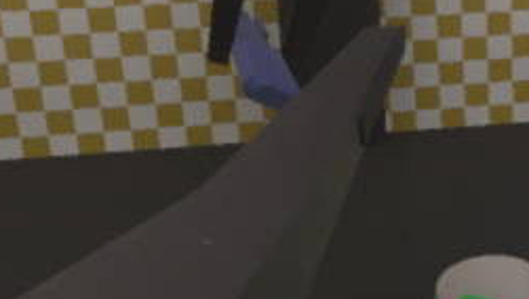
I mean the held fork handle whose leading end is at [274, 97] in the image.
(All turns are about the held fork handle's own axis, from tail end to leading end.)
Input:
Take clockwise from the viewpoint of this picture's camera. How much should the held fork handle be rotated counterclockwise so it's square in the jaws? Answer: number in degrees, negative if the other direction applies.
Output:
+14
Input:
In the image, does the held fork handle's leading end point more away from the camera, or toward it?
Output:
Toward
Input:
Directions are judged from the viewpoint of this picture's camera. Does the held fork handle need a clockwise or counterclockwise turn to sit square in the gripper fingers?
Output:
Counterclockwise
